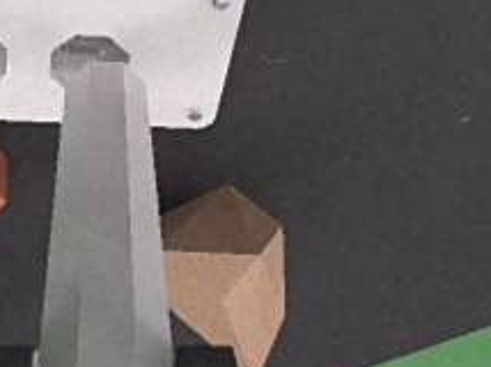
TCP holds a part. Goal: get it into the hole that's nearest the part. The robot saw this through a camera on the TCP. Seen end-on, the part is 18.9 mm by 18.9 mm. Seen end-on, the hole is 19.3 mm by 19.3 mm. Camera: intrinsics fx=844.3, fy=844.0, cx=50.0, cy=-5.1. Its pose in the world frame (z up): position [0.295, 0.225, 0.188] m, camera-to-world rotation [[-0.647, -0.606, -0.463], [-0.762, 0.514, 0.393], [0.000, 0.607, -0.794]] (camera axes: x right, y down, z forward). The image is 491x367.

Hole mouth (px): (88, 65)
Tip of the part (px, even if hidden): (105, 95)
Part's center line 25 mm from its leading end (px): (105, 149)
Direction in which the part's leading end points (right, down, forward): [0.06, -0.35, 0.93]
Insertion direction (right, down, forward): [0.00, -0.61, 0.79]
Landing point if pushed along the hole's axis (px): (103, 66)
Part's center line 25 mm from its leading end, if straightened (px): (111, 176)
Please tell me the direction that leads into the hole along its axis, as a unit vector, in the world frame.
[0.00, 0.00, -1.00]
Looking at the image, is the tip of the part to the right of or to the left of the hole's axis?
Right
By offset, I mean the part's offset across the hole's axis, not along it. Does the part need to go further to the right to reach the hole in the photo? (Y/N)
N
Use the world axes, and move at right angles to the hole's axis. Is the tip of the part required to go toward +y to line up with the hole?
Yes
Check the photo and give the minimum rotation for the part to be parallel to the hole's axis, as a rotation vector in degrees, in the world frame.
[-8, -15, 0]
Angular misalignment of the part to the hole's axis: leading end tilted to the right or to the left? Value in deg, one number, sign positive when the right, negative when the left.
2
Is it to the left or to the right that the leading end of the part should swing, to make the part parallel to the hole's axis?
Left
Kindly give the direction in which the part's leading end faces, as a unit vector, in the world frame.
[-0.26, 0.14, -0.95]
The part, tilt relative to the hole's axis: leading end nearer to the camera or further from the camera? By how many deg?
17° further
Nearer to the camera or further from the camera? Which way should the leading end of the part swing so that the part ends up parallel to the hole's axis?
Nearer
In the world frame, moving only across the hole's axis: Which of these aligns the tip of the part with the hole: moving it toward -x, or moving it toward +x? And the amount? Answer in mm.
2.5 mm +x
